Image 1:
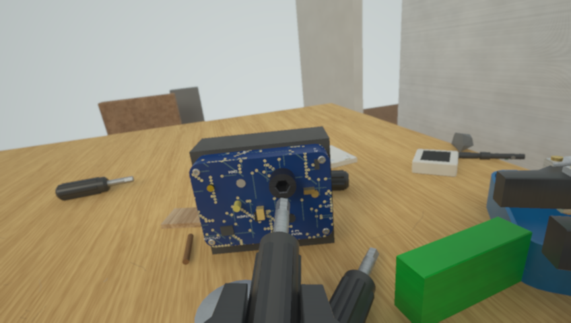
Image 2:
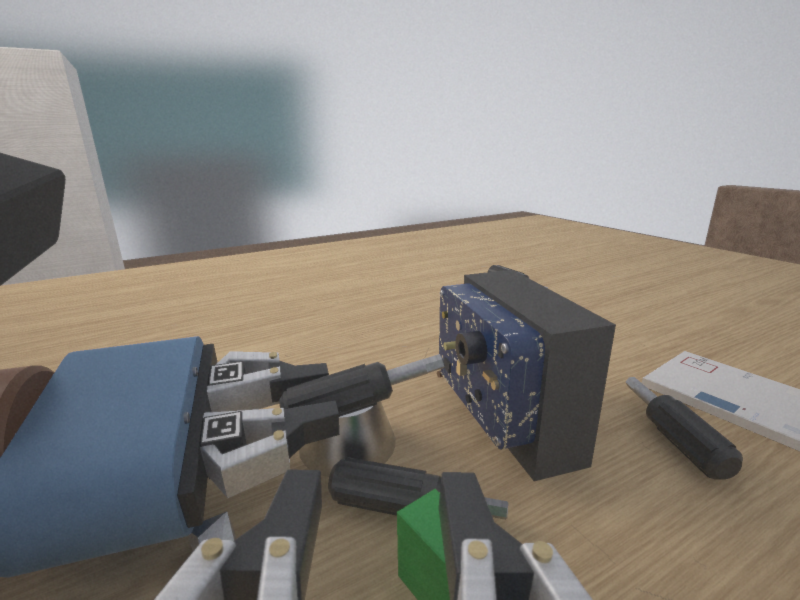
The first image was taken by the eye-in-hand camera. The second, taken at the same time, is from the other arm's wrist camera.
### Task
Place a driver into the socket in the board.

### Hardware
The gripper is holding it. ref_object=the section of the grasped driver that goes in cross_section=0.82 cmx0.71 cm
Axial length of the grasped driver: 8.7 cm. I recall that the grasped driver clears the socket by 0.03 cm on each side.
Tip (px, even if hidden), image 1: (283, 202)
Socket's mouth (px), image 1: (282, 186)
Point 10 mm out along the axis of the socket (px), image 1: (282, 193)
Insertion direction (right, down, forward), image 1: [-0.02, -0.36, 0.93]
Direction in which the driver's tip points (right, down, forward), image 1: [0.05, -0.57, 0.82]
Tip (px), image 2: (442, 360)
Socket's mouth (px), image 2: (461, 349)
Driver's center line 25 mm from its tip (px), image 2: (398, 375)
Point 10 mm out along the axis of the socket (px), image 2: (444, 351)
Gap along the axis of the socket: 10.9 mm
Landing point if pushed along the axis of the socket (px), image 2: (461, 357)
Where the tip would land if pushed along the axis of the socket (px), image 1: (283, 194)
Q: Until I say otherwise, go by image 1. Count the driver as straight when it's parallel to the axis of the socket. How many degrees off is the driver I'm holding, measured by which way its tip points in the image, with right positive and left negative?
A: 4°
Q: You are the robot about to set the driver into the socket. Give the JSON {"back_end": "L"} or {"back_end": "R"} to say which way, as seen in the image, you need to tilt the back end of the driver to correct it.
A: {"back_end": "R"}
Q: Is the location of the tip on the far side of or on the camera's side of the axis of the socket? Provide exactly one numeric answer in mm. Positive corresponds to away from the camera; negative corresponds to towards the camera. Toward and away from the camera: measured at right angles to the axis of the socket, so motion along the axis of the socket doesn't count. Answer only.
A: 5.3
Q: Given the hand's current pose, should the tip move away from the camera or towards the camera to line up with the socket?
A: Towards
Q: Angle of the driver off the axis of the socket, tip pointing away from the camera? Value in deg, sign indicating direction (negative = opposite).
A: -14
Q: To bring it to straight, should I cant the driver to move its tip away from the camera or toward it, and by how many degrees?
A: Tip away from the camera, 14°
